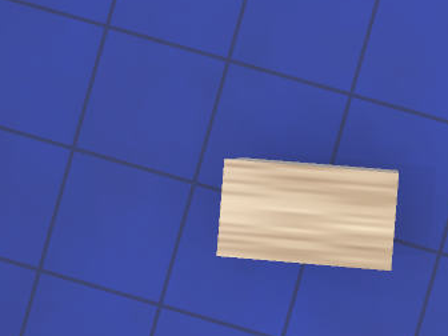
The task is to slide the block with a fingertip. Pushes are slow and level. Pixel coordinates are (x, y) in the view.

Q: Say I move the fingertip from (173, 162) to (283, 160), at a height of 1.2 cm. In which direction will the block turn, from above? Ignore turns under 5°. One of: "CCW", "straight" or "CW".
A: CW
